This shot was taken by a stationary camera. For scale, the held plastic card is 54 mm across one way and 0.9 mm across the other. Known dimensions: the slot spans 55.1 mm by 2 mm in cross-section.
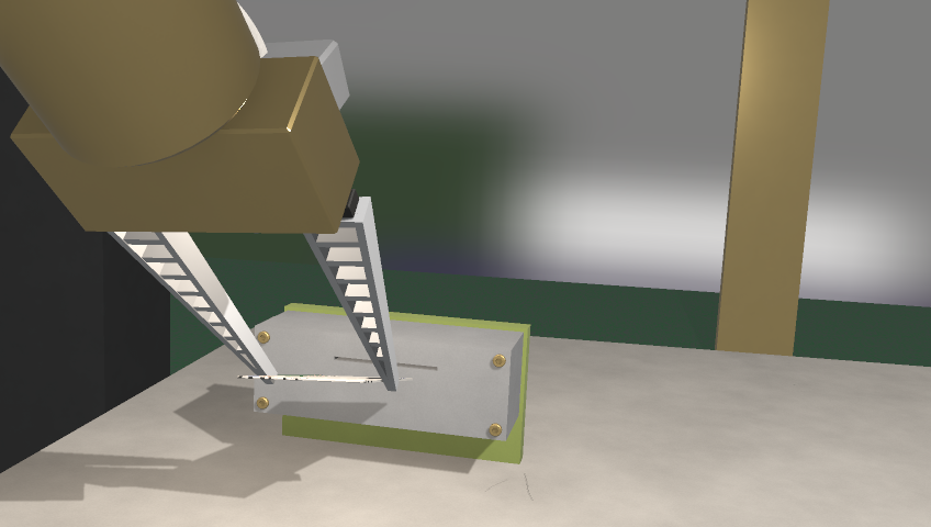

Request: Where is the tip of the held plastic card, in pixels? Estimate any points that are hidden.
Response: (360, 377)

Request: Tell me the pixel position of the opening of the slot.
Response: (385, 363)

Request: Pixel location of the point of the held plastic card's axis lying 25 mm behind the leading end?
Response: (345, 377)

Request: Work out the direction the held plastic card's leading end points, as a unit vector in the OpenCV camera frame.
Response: [0.18, 0.11, 0.98]

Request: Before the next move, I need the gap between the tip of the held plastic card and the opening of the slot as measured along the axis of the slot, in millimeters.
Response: 14.9

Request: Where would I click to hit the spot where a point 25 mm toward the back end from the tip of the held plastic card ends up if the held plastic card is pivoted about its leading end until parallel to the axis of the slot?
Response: (343, 391)

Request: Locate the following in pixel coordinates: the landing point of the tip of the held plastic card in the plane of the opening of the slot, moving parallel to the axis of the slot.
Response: (369, 370)

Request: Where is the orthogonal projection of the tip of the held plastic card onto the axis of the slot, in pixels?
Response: (376, 370)

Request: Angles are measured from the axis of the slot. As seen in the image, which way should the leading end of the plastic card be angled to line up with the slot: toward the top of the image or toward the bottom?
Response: top

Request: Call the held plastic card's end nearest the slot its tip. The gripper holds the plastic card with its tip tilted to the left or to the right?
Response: The tip is tilted to the left.

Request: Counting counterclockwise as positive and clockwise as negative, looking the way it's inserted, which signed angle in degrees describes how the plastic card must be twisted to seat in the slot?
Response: -4°

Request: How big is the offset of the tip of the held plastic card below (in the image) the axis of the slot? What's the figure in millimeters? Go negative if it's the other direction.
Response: 3.9

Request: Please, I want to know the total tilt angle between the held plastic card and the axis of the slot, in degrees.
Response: 14
